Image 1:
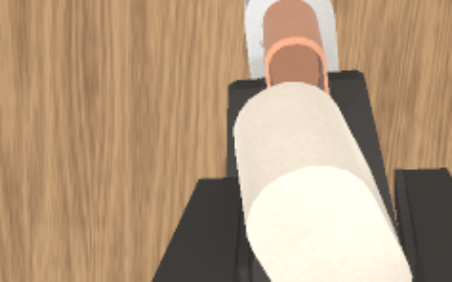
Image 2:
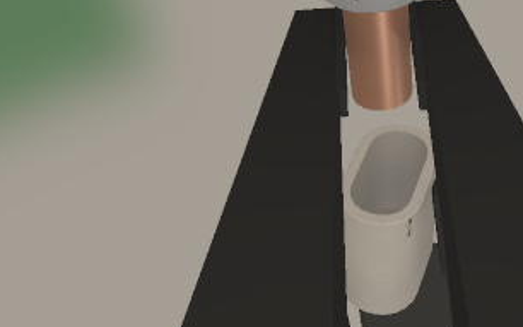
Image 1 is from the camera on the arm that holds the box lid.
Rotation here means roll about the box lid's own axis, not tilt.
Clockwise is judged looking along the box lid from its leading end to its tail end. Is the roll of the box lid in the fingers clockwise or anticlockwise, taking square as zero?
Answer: clockwise
